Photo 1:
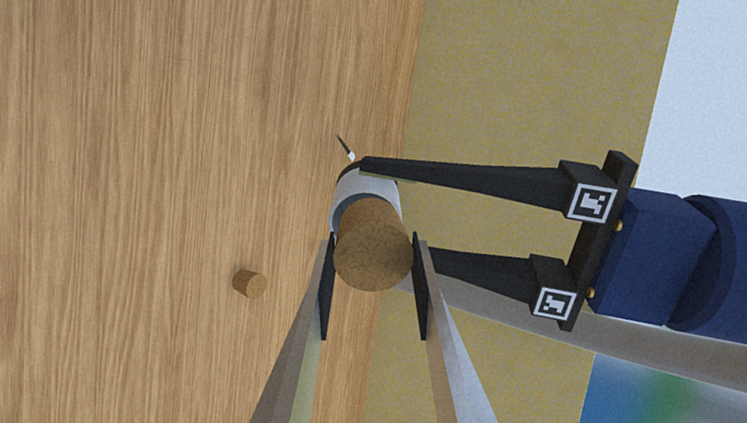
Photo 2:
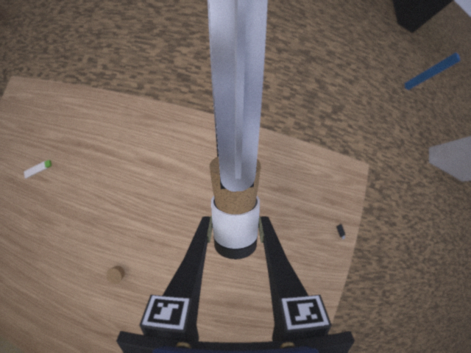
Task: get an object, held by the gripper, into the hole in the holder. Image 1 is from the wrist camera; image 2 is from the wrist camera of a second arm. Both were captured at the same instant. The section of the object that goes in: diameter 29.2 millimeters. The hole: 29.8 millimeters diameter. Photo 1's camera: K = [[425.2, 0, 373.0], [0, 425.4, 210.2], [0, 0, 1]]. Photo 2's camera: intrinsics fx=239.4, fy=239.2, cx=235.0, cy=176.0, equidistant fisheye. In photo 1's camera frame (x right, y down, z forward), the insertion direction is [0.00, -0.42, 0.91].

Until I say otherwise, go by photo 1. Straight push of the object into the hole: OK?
No. Swing the object's rear end 3° left, pivoting on its leading end. Move the object 2 mm left. Then slide it straight in.

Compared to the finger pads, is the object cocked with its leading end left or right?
left
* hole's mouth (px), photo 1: (365, 223)
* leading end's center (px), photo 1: (370, 225)
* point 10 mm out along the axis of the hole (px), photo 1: (365, 234)
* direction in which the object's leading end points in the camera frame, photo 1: [-0.05, -0.43, 0.90]
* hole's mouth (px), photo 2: (235, 200)
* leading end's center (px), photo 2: (235, 201)
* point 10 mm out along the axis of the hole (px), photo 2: (235, 188)
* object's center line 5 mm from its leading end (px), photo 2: (235, 195)
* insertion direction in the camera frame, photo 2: [0.00, 0.88, 0.47]
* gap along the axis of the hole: 1 mm
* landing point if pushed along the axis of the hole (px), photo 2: (235, 202)
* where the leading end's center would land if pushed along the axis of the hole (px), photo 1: (370, 224)

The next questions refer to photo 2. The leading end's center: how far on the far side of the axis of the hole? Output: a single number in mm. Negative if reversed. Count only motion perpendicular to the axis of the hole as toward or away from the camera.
-2

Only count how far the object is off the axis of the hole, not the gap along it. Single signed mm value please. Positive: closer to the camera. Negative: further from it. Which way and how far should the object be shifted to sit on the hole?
-2
